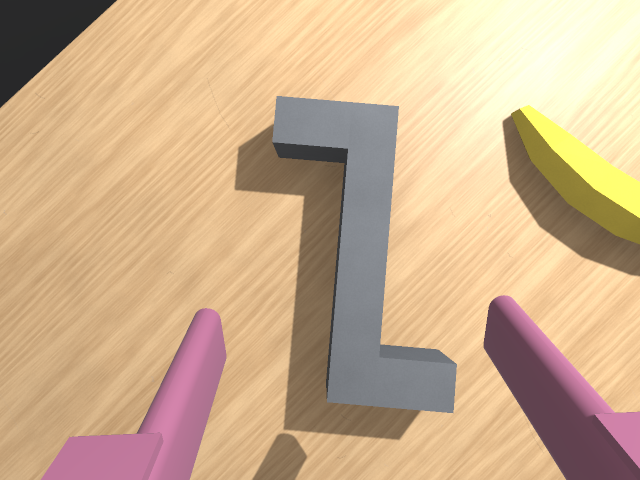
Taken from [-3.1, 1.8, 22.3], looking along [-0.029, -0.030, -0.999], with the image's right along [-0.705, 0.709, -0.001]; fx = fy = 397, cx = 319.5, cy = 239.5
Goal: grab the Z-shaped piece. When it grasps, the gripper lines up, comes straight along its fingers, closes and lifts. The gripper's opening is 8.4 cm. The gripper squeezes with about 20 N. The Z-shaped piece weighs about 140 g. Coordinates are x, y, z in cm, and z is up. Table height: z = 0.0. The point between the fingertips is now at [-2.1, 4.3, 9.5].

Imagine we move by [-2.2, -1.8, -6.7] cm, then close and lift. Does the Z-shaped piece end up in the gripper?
Yes.

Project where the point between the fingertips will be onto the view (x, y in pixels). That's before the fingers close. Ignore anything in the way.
[348, 247]

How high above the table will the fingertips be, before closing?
2.8 cm

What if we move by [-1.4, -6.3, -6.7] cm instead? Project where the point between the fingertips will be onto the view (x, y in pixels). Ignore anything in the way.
[271, 195]

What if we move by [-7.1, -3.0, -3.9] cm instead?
[414, 144]

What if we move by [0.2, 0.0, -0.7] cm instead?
[349, 331]
